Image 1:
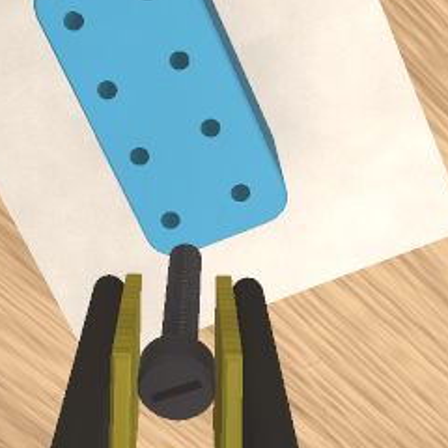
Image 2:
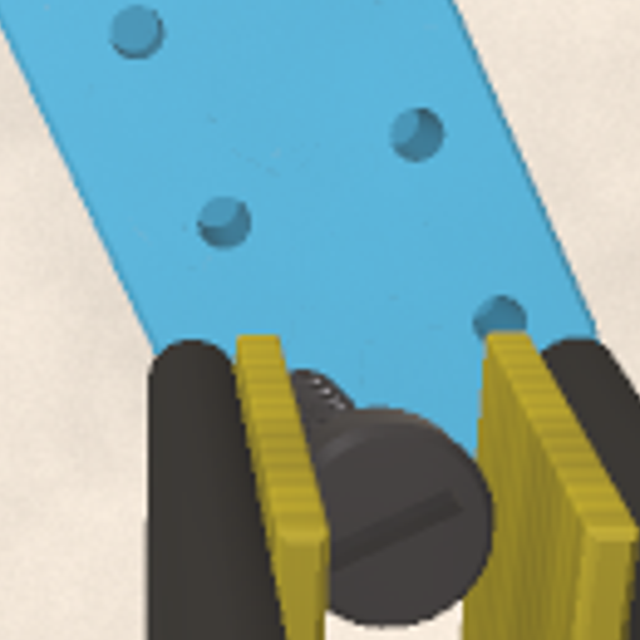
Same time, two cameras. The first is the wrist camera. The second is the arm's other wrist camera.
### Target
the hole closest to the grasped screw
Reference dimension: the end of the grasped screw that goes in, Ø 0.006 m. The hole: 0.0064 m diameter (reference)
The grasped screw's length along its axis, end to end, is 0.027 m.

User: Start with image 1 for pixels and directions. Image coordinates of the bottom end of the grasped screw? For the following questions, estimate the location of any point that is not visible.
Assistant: [185, 256]

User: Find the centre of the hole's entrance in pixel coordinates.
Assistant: [179, 60]

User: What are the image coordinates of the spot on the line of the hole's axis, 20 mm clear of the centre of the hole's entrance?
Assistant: [178, 87]

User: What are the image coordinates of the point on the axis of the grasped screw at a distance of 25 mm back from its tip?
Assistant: [176, 377]

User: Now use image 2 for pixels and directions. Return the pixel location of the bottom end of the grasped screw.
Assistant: [302, 410]

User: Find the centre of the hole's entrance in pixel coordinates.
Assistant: [224, 222]

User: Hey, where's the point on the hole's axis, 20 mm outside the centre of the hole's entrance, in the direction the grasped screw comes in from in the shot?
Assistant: [240, 252]

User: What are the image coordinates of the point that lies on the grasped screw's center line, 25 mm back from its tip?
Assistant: [383, 516]

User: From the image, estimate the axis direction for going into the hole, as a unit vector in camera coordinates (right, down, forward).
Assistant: [0.01, -0.15, 0.99]

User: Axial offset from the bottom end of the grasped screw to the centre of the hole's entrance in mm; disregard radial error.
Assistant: 88.8 mm

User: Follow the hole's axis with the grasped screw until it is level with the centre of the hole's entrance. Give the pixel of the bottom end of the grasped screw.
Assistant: [205, 211]

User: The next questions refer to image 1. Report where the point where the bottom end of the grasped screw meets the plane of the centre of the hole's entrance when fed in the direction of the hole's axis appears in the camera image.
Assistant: [186, 65]

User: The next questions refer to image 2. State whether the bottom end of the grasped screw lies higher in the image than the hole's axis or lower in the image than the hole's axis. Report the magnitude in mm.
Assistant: higher, 1.4 mm

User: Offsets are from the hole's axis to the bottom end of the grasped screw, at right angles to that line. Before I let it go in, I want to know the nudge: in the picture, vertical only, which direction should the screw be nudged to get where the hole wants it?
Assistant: Down

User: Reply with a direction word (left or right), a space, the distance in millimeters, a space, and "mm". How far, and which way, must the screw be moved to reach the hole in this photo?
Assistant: right 2.3 mm

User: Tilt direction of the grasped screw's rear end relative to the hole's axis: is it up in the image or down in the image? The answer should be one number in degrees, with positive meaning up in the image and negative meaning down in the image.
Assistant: +2

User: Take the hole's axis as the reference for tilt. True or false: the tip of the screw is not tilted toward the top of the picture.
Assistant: True

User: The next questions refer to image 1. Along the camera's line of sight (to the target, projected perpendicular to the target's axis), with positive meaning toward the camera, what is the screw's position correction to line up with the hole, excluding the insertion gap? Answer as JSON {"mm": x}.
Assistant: {"mm": 1.4}

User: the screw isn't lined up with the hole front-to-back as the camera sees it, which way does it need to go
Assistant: forward, toward the camera
